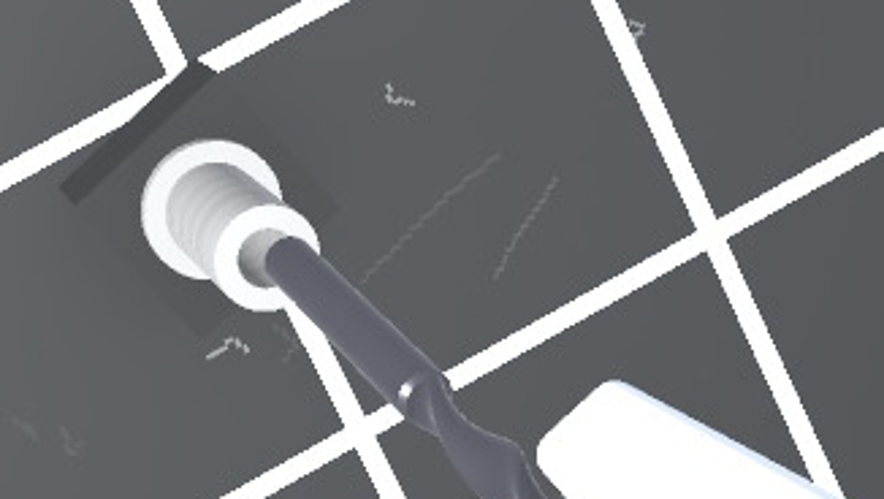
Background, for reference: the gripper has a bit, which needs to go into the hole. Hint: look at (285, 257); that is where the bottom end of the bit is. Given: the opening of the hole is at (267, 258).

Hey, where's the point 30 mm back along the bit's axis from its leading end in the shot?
(468, 440)

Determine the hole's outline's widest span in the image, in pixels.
62 px

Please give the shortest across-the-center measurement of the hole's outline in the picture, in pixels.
58 px

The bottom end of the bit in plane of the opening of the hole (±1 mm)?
yes

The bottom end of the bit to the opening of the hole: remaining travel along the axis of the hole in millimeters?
0.4 mm

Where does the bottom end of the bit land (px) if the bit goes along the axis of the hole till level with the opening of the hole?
(284, 256)

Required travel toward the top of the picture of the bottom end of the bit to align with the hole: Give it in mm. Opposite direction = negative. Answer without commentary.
-0.1

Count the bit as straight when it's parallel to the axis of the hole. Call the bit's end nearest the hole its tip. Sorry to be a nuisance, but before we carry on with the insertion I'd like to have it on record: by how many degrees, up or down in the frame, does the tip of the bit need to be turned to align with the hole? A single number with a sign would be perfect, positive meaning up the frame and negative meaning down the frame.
-8°

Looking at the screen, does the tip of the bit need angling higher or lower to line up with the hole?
Lower

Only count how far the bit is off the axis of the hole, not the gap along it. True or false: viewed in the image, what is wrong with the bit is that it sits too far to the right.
True
